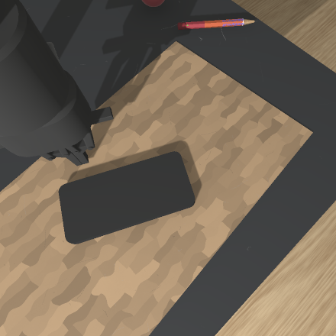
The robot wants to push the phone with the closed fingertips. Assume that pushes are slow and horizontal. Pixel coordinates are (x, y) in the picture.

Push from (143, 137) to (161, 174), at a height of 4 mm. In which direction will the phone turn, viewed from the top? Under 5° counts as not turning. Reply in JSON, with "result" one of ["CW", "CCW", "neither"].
{"result": "CW"}
